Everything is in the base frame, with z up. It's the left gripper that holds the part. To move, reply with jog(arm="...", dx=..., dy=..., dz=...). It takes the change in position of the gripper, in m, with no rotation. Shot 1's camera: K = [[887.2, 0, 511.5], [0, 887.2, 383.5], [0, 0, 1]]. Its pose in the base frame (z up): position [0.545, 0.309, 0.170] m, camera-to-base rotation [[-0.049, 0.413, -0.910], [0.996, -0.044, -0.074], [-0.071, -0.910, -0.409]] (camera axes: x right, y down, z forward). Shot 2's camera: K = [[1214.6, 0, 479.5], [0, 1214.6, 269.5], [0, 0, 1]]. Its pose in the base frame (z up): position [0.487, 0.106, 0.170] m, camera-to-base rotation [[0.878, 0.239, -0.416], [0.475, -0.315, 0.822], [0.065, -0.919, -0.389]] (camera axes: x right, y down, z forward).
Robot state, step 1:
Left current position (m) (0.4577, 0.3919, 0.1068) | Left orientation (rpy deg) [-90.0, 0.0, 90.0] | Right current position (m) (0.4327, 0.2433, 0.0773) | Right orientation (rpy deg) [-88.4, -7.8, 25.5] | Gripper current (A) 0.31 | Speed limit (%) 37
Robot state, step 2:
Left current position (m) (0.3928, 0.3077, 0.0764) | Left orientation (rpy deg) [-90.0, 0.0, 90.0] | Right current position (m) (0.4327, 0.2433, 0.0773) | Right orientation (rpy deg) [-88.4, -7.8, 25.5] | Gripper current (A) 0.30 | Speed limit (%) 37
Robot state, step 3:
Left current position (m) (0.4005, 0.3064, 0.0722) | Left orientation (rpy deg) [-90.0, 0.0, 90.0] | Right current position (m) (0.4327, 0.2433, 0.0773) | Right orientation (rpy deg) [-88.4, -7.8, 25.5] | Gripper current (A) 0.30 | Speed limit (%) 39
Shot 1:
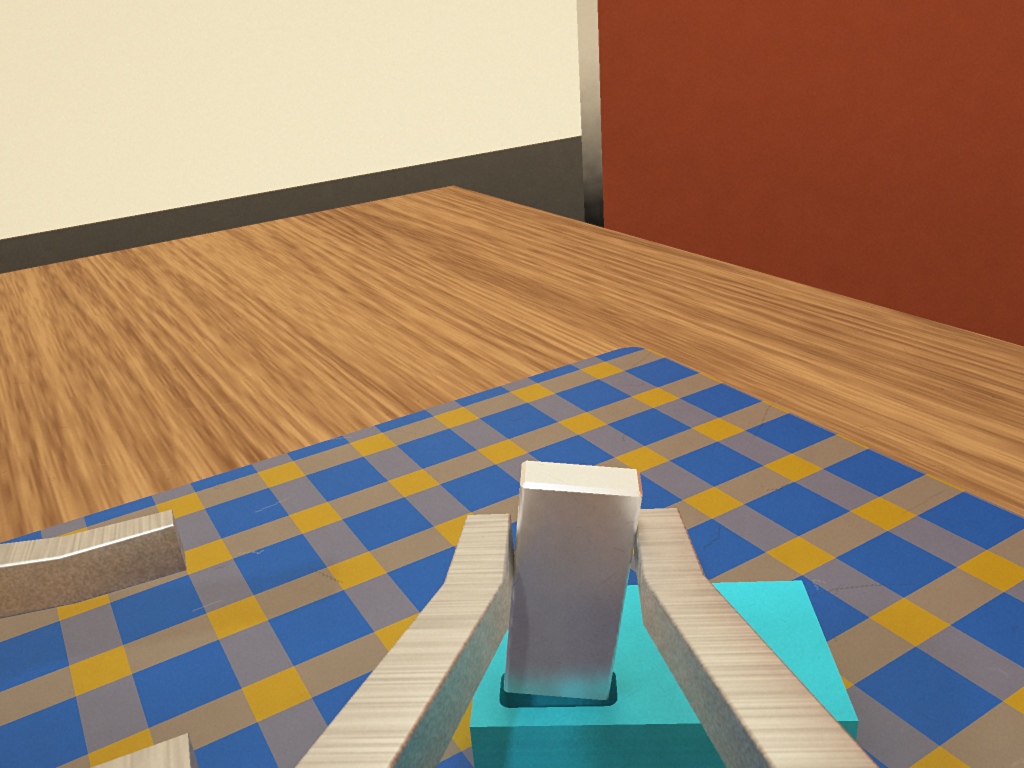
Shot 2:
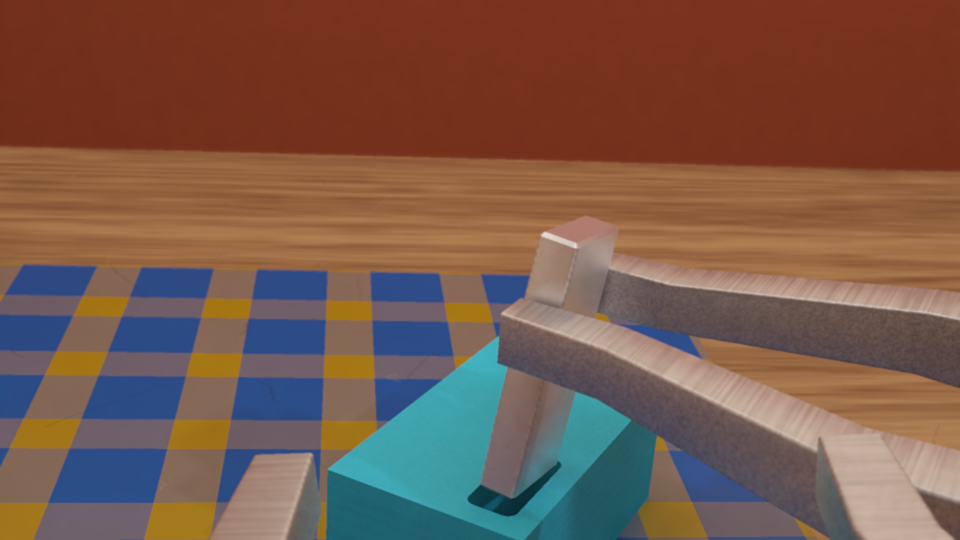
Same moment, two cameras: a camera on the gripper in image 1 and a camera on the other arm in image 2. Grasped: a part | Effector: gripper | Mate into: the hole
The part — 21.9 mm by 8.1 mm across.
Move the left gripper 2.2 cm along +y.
jog(arm="left", dx=0.0000, dy=0.0220, dz=0.0000)
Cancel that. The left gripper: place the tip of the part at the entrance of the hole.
jog(arm="left", dx=-0.0007, dy=0.0004, dz=-0.0018)
